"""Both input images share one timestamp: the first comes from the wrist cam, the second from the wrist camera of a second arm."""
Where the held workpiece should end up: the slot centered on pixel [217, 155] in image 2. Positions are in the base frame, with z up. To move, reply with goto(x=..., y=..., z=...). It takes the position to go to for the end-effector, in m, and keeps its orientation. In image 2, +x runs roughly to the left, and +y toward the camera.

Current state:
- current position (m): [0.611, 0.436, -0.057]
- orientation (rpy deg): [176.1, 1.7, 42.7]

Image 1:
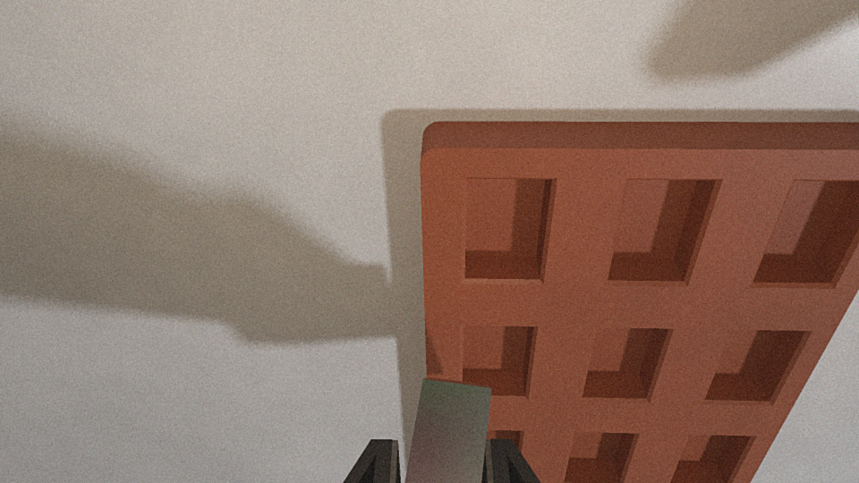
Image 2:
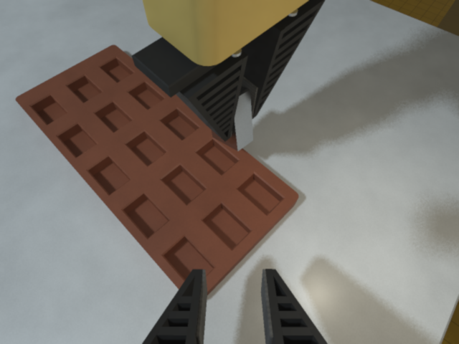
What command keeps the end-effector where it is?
goto(x=0.611, y=0.436, z=-0.057)
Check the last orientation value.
[176.1, 1.7, 42.7]
